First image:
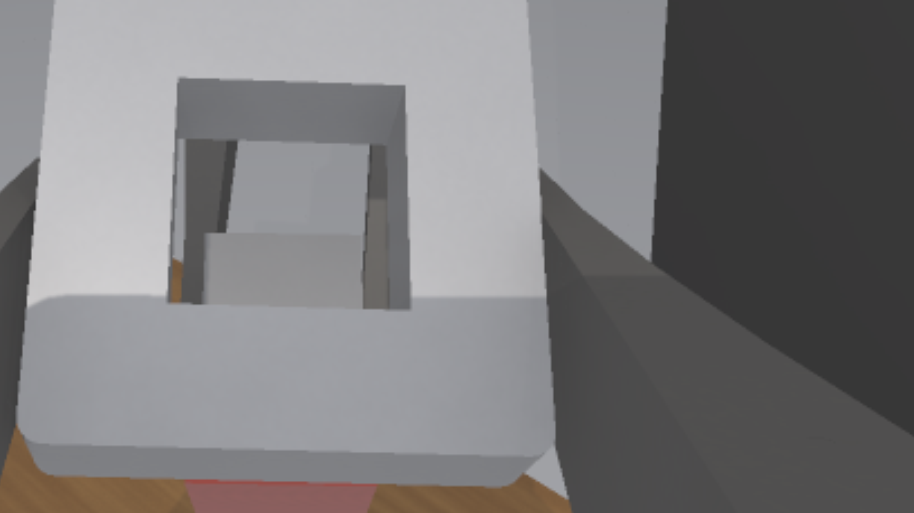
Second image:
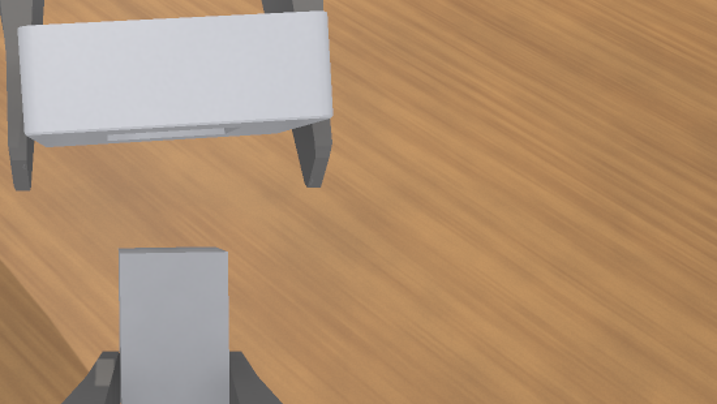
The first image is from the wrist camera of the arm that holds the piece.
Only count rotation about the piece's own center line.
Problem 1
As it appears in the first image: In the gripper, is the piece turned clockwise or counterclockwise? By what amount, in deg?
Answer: 0°

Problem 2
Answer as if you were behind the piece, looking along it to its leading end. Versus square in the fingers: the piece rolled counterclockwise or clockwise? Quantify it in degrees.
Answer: 0°
